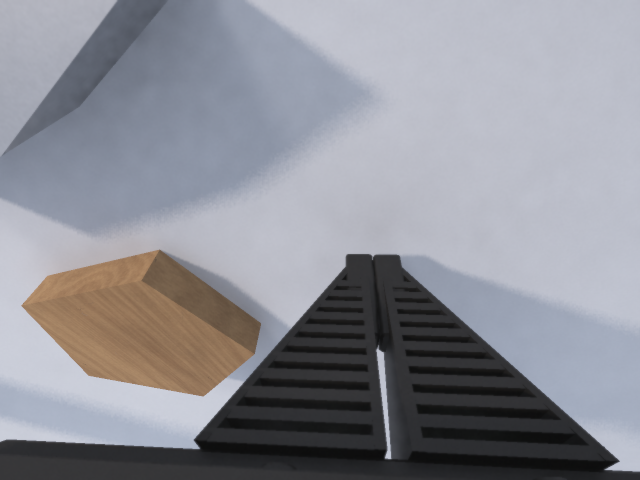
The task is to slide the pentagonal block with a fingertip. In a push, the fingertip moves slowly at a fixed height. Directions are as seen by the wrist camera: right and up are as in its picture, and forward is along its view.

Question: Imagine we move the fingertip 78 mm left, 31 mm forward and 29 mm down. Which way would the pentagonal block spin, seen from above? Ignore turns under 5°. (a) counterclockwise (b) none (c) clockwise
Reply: b

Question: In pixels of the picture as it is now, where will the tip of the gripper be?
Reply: [152, 333]

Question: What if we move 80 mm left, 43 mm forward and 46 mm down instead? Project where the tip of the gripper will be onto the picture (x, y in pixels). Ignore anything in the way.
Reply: [162, 365]

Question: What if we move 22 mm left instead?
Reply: [293, 262]
